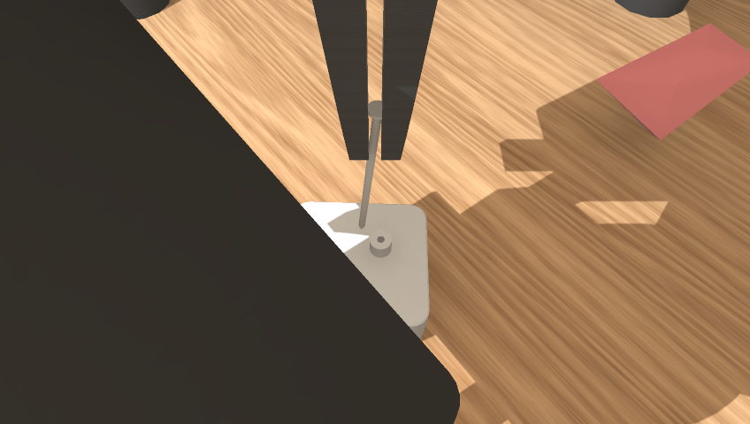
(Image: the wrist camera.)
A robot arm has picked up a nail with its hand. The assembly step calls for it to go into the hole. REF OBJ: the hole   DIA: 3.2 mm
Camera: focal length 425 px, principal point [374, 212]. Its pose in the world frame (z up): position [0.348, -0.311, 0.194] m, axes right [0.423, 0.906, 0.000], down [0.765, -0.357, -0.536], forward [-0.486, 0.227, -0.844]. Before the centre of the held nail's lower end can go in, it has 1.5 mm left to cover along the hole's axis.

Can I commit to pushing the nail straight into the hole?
No. Tilt the nail's tail end 5° left and 5° away from the camera, pivoting on its tip. Shift the nail 8 mm right and 4 mm towards the camera. Then slide it straight in.

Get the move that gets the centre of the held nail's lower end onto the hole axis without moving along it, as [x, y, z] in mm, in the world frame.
[7.2, 5.7, 0.0]

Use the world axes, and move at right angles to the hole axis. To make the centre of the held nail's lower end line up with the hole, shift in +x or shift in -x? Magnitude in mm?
7 mm +x

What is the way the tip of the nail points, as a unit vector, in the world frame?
[-0.11, -0.05, -0.99]

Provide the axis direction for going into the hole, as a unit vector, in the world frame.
[0.00, 0.00, -1.00]
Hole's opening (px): [380, 239]
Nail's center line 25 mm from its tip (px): [365, 200]
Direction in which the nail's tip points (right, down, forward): [-0.09, 0.46, 0.88]
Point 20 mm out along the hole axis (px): [381, 214]
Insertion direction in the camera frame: [0.00, 0.54, 0.84]
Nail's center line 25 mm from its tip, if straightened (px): [359, 195]
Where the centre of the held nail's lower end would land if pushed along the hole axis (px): [361, 230]
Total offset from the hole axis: 9 mm
